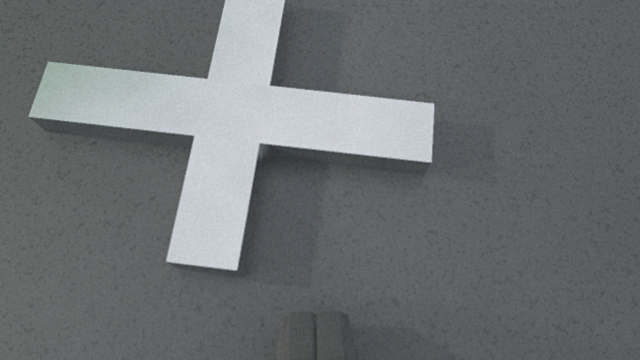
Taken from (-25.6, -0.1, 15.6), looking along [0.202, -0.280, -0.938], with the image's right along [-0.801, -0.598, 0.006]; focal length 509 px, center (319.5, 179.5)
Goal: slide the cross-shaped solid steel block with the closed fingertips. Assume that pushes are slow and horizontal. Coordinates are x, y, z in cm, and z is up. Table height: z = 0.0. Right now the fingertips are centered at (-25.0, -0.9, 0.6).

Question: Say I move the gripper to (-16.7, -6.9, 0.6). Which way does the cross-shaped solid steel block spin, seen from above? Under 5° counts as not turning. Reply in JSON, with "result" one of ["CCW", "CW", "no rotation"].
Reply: {"result": "CCW"}
